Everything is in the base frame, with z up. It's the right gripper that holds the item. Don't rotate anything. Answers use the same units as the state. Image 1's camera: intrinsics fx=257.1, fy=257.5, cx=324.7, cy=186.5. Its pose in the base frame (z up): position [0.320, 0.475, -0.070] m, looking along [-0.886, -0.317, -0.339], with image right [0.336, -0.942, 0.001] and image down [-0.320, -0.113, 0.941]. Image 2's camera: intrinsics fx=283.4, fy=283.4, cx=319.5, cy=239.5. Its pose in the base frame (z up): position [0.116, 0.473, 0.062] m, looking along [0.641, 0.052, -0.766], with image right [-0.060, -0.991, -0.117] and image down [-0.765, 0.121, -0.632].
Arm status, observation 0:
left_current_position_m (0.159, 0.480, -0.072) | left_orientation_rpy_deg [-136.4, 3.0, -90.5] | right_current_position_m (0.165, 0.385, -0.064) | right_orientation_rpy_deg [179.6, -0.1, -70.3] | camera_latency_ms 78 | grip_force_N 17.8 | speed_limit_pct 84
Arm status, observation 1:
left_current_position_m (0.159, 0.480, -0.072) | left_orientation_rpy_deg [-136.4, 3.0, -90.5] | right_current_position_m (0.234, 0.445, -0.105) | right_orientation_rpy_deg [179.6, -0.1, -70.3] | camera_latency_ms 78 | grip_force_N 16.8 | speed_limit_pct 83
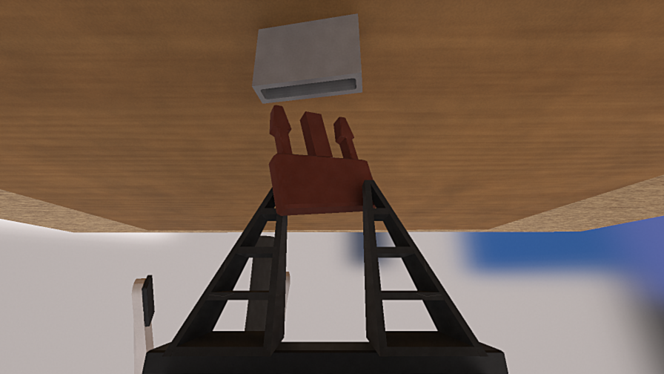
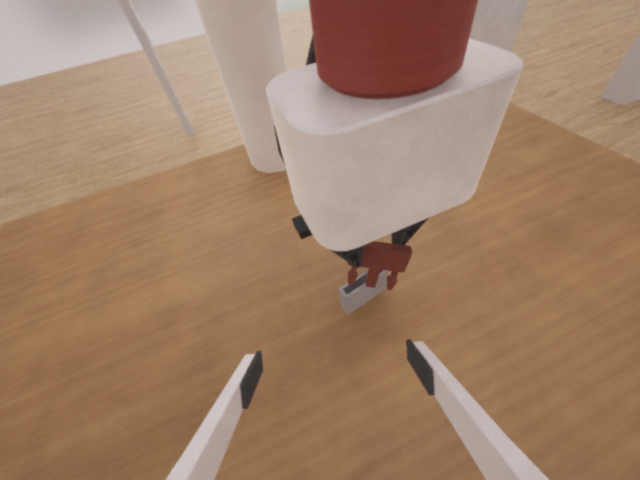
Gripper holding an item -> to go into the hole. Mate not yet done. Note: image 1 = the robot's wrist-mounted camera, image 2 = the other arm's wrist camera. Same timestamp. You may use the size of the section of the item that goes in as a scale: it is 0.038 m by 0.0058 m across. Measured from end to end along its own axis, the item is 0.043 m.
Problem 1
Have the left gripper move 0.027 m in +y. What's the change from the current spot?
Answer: (0.000, 0.027, 0.000)

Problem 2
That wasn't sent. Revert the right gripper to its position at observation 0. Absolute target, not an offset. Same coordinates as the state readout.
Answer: (0.165, 0.385, -0.064)

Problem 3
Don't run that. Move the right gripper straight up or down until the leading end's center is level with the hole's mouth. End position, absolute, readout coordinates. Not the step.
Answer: (0.234, 0.445, -0.111)
